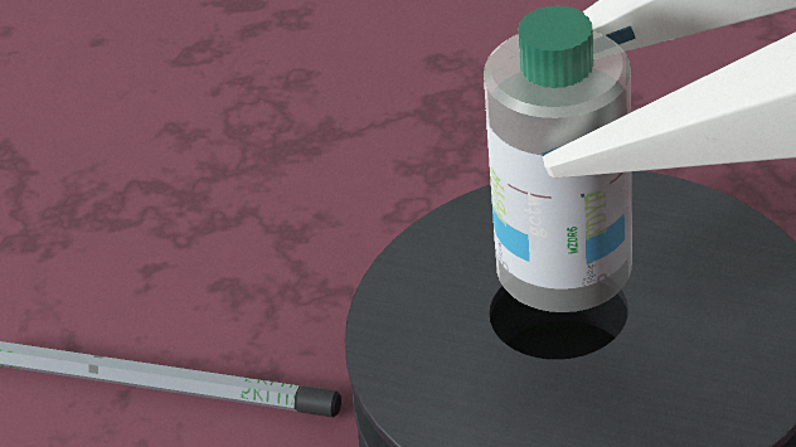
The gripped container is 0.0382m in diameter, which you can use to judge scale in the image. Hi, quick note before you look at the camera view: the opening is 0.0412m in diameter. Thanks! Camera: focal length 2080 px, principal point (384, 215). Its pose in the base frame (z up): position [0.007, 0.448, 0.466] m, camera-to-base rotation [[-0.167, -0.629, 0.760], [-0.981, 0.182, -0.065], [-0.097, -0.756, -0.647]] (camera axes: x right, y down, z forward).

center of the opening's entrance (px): (558, 310)
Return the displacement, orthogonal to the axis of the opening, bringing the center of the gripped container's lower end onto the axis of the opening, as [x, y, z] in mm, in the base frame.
[12.7, -0.1, 0.0]
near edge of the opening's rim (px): (561, 359)
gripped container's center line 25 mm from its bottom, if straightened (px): (560, 202)
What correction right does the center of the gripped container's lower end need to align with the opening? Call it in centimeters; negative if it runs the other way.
-0.23
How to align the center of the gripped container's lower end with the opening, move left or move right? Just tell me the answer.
left
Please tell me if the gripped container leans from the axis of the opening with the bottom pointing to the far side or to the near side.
far side
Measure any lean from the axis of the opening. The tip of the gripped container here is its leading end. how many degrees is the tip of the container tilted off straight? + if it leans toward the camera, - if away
-2°
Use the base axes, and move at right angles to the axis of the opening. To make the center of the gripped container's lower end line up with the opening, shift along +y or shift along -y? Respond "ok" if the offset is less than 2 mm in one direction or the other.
ok
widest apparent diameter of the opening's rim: 139 px
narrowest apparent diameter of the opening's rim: 95 px
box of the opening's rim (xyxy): [489, 264, 627, 359]
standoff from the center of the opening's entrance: 2.78 cm
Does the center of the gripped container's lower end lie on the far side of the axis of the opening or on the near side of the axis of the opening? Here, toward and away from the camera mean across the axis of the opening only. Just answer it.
near side
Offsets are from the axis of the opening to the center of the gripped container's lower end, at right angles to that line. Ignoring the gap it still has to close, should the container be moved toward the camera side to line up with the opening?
No
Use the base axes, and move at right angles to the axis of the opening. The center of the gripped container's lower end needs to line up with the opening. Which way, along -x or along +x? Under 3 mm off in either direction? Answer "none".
+x
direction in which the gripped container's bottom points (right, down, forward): [0.08, 0.74, 0.67]
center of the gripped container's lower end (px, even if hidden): (564, 269)
